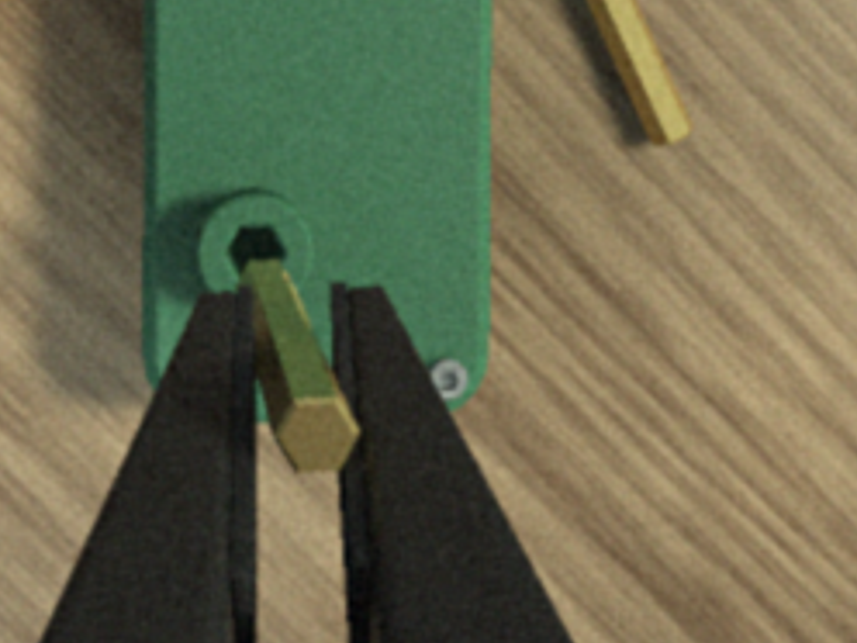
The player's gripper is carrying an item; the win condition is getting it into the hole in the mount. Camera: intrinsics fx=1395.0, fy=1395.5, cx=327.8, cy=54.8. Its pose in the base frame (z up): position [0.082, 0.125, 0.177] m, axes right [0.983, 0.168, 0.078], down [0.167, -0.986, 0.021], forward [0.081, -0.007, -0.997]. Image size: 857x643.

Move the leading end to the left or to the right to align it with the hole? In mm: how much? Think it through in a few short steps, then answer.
Leading end at [263, 284], hole at [254, 253]
Gap along the axis ≈ 12.1 mm
Pushed straight in, it lands at [260, 264]
Its miss has a component of 5.7 px to the right
Scale that way ≈ 9.12 px/mm
Offset = 5.7 / 9.12 = 0.6 mm
=> 0.6 mm left
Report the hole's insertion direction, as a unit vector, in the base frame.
[0.00, 0.00, -1.00]
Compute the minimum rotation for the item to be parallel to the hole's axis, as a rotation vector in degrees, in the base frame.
[-1, -3, 0]
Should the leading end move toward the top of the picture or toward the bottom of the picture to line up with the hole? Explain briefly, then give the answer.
Leading end at [263, 284], hole at [254, 253]
Gap along the axis ≈ 12.1 mm
Pushed straight in, it lands at [260, 264]
Its miss has a component of 11.0 px toward the bottom of the picture
Scale that way ≈ 9.09 px/mm
Offset = 11.0 / 9.09 = 1.2 mm
=> Up
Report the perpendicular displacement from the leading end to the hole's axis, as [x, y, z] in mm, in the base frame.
[-0.8, 1.1, 0.0]
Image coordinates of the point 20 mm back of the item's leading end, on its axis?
[280, 333]
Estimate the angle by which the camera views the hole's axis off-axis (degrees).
9
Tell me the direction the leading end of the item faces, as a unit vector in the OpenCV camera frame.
[-0.12, -0.05, 0.99]
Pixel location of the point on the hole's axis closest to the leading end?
[257, 272]
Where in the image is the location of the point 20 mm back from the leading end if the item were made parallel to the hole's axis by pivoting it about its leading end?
[271, 327]
